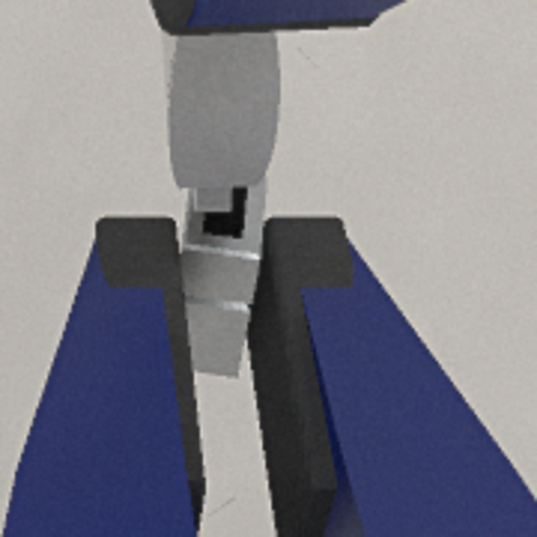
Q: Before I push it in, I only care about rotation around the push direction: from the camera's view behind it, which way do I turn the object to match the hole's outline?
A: Clockwise
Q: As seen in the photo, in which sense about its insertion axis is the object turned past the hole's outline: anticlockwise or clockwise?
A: anticlockwise
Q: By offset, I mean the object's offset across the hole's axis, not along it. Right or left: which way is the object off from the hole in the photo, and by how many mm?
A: Left, 2 mm
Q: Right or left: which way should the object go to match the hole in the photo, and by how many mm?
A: Right, 2 mm
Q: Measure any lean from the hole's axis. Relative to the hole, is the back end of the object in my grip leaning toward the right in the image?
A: No
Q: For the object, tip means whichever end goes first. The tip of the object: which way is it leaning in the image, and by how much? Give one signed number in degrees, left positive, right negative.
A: -3°
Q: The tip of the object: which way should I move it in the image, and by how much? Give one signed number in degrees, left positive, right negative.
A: 3°
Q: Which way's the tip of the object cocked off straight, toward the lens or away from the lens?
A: Away
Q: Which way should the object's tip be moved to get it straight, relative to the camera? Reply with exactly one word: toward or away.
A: toward
